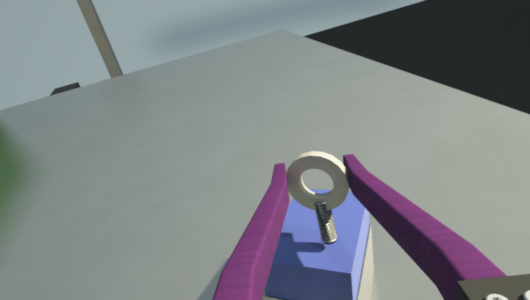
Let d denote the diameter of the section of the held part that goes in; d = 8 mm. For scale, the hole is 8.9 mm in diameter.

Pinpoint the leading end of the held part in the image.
(329, 238)
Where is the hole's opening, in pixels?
(328, 239)
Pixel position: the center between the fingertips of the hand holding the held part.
(314, 169)
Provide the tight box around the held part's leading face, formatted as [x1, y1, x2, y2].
[321, 233, 336, 242]
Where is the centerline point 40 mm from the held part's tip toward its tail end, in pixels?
(314, 168)
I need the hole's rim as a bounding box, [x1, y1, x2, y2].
[319, 233, 336, 244]
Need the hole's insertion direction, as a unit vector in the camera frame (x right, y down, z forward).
[0.15, 0.92, 0.38]
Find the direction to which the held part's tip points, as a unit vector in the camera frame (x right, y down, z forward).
[0.24, 0.90, 0.36]
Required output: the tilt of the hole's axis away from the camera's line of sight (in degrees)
52 degrees
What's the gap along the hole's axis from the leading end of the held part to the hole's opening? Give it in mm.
6 mm
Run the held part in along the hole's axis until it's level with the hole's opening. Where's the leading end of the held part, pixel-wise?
(330, 248)
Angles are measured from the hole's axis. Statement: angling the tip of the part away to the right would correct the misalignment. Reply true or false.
false
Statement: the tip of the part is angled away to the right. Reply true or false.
true
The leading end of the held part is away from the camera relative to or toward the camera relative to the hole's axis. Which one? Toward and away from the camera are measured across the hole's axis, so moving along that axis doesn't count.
Toward
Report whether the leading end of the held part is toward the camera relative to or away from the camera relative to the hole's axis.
Toward
